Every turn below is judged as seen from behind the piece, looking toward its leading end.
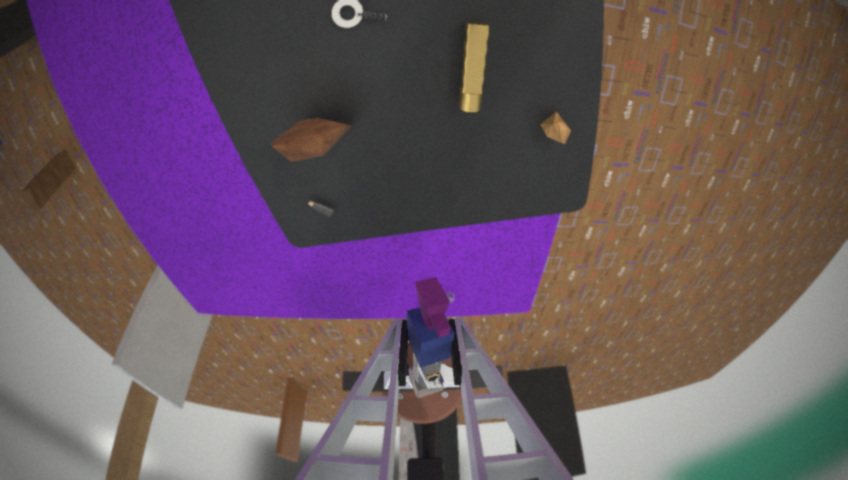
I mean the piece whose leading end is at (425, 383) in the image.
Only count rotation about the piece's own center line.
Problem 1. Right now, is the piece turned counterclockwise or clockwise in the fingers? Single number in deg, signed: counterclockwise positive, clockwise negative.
+20.2
